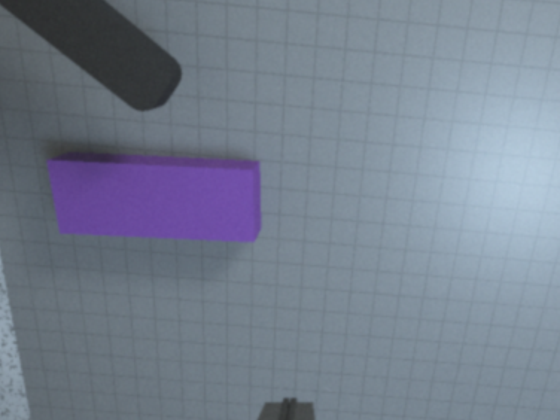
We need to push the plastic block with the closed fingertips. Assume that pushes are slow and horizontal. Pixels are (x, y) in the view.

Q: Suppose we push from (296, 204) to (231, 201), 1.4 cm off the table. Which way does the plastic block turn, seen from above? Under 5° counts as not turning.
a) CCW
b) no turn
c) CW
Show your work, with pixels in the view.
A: In the view, it goes mostly left.
The center of mass is at (161, 196).
The push's line passes through the center of mass.
Pushing left, through the center of mass, slides it with almost no turn.
Answer: b
